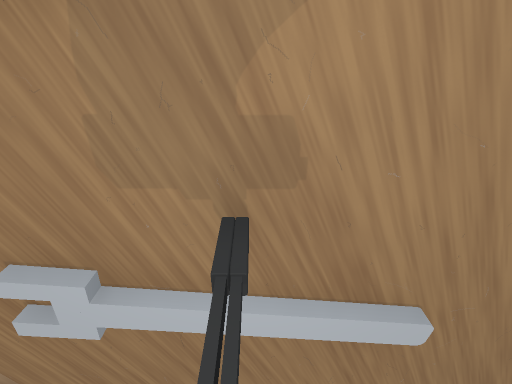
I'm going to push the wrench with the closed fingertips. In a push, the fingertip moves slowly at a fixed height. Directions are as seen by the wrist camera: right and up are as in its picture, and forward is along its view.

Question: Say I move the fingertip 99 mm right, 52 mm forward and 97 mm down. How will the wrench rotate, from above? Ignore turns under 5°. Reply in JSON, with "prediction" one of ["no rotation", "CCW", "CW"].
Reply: {"prediction": "CW"}

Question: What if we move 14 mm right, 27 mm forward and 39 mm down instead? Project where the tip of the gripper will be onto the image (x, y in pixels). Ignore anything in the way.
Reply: (259, 278)

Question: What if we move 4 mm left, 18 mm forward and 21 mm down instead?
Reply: (231, 255)
